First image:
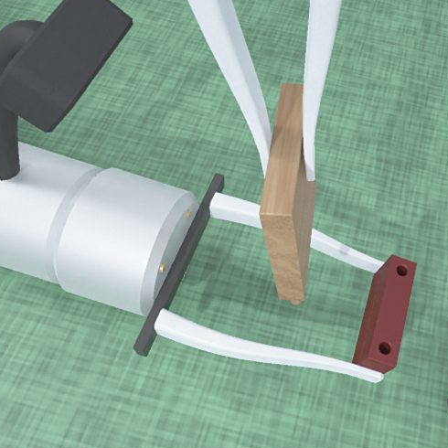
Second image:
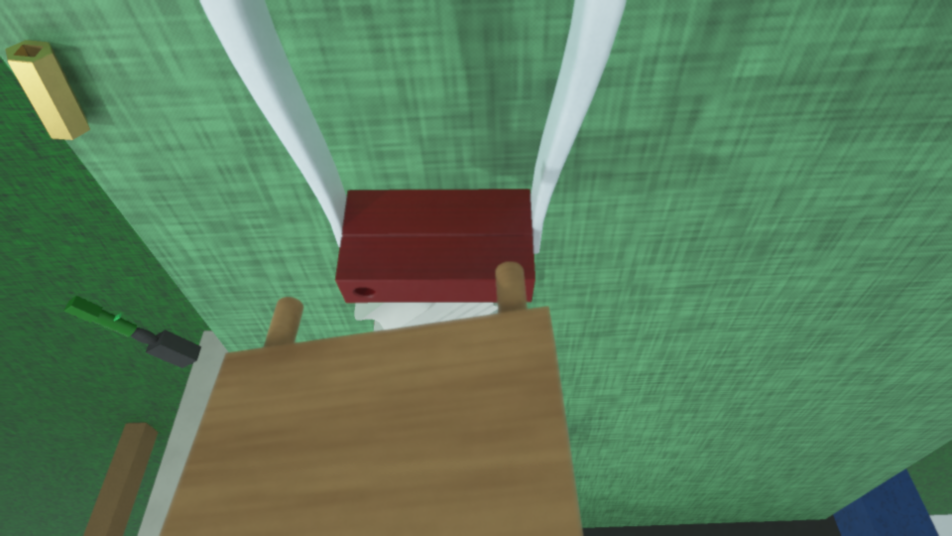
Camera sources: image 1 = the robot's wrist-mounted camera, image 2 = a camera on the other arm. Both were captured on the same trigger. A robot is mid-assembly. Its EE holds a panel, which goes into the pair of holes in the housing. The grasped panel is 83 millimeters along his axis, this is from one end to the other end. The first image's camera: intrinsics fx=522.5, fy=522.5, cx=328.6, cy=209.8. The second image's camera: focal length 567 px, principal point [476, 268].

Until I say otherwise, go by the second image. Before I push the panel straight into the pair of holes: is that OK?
No. Tilt the panel's rear end 16° away from the camera, pivoting on its tip. Turn it 11° clockwise, as seen from its rear end. Shift the panel 10 mm right and 57 mm away from the camera. Then push it straight in.

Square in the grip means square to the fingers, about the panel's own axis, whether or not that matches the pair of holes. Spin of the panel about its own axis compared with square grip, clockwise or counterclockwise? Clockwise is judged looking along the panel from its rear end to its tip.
clockwise

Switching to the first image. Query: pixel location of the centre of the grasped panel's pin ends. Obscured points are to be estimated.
[301, 255]

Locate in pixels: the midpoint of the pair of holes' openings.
[394, 307]

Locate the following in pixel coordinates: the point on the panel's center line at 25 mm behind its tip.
[297, 228]

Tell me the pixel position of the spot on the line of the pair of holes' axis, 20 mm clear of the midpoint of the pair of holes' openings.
[407, 296]

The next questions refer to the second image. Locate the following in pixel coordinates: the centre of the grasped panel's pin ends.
[397, 286]

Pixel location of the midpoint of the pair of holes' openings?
[436, 292]

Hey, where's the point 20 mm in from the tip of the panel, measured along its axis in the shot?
[387, 370]

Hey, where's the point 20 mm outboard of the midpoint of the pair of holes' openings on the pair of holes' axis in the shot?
[434, 352]

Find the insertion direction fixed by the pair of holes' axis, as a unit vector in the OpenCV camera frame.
[0.00, -0.87, 0.49]

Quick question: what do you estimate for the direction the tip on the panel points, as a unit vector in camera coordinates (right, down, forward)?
[-0.02, -0.71, 0.71]

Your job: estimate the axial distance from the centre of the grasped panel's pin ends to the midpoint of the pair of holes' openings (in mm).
28 mm

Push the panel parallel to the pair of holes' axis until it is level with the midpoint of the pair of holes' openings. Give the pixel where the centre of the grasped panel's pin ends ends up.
[406, 174]

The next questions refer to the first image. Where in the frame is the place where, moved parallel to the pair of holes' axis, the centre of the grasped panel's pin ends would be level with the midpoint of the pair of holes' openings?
[291, 275]

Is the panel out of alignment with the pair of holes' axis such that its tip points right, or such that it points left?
right

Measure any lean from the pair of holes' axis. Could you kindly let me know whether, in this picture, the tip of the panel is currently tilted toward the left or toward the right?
The tip is tilted toward the right.
